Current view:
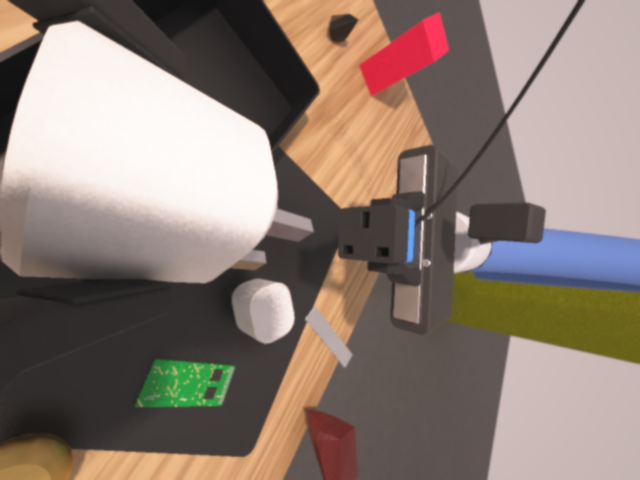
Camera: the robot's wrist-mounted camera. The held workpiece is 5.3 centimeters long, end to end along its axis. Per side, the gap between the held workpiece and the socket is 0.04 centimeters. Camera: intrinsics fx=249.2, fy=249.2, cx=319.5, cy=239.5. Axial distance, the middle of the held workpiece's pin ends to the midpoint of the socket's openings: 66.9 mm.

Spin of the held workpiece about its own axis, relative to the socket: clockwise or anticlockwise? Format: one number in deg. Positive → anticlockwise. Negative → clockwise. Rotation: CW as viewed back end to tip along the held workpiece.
27.8
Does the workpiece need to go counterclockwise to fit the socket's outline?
No
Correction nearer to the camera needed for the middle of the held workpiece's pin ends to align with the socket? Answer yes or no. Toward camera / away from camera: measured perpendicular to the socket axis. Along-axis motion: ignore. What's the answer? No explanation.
No
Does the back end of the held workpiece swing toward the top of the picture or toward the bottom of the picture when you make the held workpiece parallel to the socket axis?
Down
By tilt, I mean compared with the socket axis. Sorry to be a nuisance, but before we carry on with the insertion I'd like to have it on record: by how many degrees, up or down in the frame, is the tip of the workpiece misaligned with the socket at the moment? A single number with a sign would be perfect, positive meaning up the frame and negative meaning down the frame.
-6.8°
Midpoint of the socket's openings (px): (364, 233)
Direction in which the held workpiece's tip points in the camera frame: [0.67, 0.16, 0.72]
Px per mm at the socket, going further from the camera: 1.6
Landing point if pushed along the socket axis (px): (379, 233)
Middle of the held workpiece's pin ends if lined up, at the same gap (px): (260, 221)
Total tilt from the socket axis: 7.0 degrees
